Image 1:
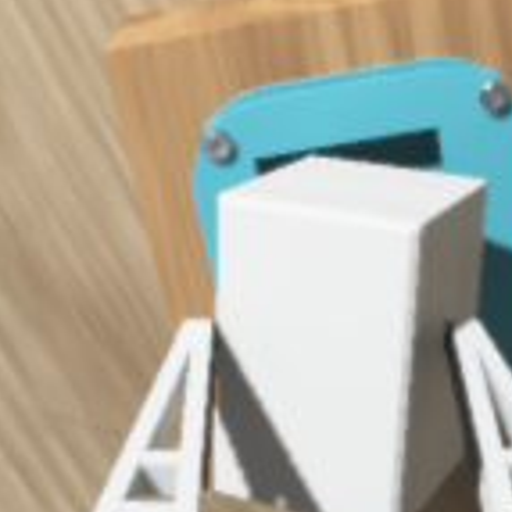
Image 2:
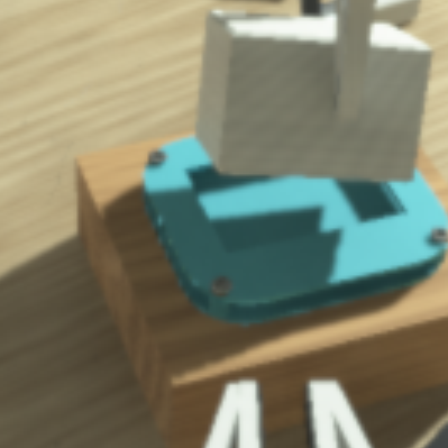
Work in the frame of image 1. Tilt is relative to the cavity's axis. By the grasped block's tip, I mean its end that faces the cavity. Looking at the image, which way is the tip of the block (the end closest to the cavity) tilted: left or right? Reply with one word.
right
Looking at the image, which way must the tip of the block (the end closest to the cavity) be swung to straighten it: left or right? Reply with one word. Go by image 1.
left
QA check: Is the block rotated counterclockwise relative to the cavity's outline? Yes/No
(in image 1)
No
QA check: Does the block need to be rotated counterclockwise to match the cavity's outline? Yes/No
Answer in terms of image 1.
Yes
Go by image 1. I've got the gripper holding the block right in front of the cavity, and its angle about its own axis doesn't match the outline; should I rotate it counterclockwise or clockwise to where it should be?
Rotate it 11° counterclockwise.
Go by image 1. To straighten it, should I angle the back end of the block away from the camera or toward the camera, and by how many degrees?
Away from the camera, 12 degrees
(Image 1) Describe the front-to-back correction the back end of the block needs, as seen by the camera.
Leaning away from the camera
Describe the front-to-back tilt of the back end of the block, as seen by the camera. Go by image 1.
Leaning toward the camera
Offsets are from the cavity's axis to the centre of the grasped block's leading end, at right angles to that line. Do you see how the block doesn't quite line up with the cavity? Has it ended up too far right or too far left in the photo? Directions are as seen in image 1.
It's ended up too far right.
